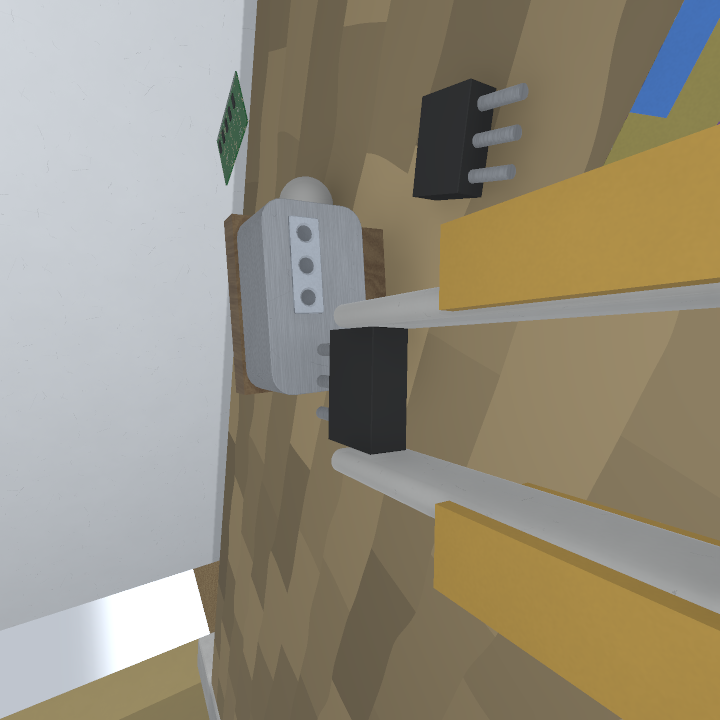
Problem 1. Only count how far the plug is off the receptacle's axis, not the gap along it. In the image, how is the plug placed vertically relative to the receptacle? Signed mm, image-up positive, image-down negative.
-44 mm

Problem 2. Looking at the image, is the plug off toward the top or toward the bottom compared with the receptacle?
It's off toward the bottom of the image.

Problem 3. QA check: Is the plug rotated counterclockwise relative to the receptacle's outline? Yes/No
No

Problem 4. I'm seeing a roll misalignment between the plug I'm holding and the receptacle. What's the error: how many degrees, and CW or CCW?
5° CW

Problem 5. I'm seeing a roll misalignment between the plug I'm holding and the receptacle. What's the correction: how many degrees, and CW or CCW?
5° CCW
